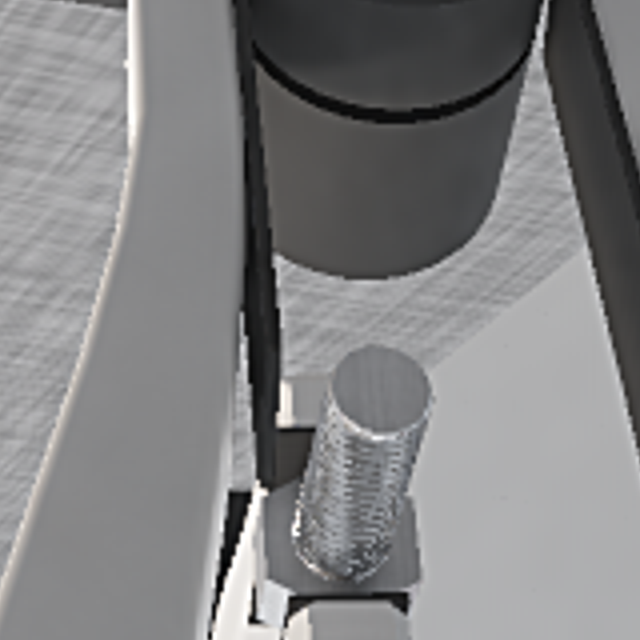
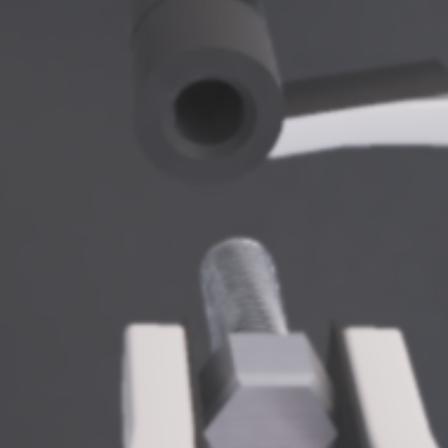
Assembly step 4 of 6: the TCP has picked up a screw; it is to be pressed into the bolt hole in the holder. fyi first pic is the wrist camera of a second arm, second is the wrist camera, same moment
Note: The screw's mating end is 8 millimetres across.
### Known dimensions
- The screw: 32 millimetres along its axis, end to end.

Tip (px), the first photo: (380, 389)
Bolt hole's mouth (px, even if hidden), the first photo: (357, 158)
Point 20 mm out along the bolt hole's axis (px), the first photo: (331, 313)
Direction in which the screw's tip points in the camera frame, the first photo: [0.04, -0.60, -0.80]
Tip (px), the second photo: (236, 269)
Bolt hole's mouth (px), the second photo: (209, 117)
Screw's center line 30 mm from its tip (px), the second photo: (268, 424)
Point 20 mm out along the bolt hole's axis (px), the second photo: (220, 196)
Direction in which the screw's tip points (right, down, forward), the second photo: [-0.01, -0.53, 0.85]
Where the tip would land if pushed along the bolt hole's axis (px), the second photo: (217, 148)
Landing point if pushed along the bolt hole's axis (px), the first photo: (424, 174)

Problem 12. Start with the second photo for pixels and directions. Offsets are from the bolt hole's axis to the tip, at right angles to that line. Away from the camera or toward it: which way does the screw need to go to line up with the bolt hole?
toward

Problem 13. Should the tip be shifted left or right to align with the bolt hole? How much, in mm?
Left, 0.5 mm

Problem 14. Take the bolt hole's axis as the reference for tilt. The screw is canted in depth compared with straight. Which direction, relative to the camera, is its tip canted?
Away from the camera

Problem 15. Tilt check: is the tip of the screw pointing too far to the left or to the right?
left

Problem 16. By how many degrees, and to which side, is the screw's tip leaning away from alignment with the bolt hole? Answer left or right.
1.5 degrees, left
